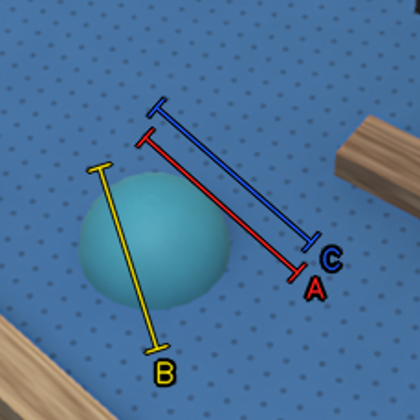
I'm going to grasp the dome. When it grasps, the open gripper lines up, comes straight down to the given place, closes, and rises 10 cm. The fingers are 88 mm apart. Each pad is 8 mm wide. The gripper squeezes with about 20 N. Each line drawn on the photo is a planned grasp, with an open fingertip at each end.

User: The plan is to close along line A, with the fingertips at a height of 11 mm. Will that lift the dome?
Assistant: No.
